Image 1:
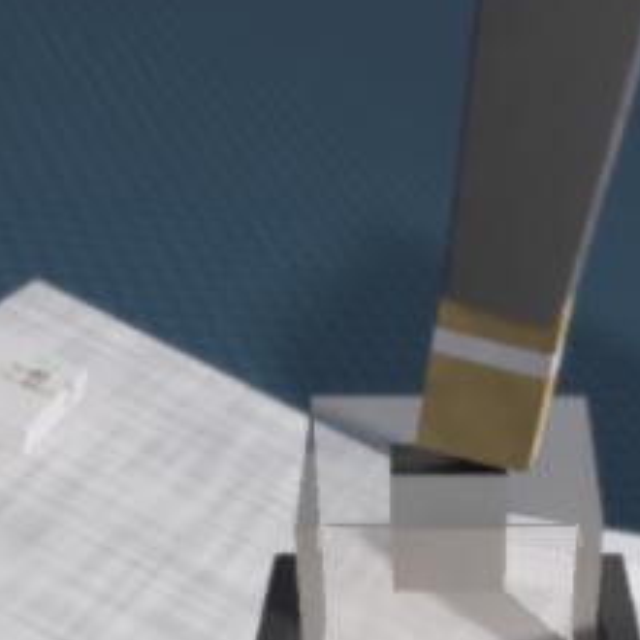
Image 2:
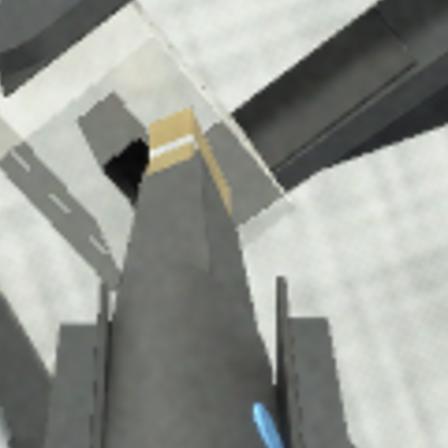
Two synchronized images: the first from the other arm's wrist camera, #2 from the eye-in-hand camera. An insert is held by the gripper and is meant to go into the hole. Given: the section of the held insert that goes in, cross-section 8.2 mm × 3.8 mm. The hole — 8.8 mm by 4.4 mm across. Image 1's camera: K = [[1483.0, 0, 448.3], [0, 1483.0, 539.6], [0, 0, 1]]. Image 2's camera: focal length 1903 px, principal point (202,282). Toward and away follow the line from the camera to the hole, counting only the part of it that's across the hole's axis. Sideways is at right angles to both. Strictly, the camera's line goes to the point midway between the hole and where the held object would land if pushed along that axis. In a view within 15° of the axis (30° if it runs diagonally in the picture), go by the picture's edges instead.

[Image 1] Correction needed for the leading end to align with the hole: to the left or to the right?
Left
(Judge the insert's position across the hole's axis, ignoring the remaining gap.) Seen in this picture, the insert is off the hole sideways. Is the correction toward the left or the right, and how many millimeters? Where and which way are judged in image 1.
Toward the left, 2.0 mm
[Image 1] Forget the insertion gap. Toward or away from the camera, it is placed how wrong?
Too much toward the camera
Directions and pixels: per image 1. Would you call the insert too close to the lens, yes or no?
Yes
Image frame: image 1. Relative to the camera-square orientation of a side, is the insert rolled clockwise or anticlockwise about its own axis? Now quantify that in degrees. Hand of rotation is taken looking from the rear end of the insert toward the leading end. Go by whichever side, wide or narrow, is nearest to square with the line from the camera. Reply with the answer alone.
7 degrees clockwise
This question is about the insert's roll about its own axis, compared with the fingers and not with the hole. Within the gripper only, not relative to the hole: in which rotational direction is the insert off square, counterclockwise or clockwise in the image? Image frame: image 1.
Counterclockwise
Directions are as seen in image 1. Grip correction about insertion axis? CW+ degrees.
+22°
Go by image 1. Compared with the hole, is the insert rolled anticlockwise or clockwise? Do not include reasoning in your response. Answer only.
Clockwise
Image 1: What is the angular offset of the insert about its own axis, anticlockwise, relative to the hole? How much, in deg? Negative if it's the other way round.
-14
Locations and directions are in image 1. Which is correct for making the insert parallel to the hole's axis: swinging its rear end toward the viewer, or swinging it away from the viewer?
Toward
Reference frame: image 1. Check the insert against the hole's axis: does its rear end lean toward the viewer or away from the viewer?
Away
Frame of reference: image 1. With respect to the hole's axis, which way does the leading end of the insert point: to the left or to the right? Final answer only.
Left
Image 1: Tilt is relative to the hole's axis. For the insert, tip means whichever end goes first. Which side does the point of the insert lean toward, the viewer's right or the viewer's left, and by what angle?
The viewer's left, 10°
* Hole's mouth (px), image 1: (448,459)
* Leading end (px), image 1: (476,449)
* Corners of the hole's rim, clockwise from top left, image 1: (391,442), (506,442), (508,476), (389,476)
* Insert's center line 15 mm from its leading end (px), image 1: (518,246)
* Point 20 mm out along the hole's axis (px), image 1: (448,212)
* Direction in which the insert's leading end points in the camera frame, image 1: [-0.18, 0.86, 0.48]
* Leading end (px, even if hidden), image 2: (189,155)
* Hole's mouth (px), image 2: (149,186)
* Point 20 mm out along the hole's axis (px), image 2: (203,288)
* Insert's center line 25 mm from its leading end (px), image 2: (192,274)
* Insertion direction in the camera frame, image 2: [-0.24, -0.44, 0.86]
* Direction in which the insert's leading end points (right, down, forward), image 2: [-0.01, -0.41, 0.91]
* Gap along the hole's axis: 4.1 mm
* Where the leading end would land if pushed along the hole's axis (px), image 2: (178,137)
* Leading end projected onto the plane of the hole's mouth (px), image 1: (475,496)
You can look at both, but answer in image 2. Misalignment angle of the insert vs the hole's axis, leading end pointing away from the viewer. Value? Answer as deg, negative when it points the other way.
9
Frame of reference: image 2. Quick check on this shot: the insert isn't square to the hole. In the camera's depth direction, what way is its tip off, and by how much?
Away from the camera, 9°
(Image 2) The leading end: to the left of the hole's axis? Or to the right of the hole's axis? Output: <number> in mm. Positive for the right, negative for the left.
4.4
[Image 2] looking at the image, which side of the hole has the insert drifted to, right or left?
right
